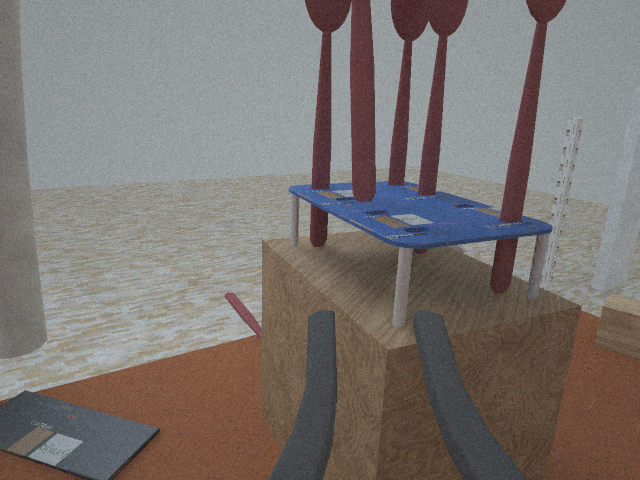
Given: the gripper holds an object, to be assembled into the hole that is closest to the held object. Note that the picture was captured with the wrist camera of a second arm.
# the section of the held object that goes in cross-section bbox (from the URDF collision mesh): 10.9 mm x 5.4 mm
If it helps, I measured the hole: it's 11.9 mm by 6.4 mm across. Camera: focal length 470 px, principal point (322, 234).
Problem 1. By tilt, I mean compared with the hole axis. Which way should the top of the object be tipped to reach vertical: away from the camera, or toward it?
toward

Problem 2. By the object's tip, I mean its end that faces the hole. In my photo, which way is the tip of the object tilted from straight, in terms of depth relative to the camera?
Toward the camera

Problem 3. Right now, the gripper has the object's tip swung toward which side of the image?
Right

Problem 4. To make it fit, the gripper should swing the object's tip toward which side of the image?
Left

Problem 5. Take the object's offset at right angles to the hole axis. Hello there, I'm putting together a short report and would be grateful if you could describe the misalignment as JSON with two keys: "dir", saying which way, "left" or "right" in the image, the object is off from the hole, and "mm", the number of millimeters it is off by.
{"dir": "left", "mm": 6}

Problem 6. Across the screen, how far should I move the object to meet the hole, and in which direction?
6 mm to the right

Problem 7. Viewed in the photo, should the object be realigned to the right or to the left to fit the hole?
Right
